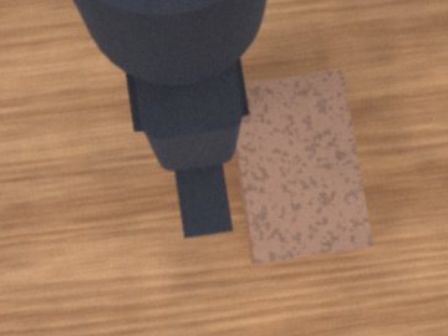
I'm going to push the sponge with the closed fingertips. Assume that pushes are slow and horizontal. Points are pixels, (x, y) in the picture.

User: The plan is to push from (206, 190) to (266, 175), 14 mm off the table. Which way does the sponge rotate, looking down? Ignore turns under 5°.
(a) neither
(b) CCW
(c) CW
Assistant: a

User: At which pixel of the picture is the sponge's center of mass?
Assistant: (295, 169)

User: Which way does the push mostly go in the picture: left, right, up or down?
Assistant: right
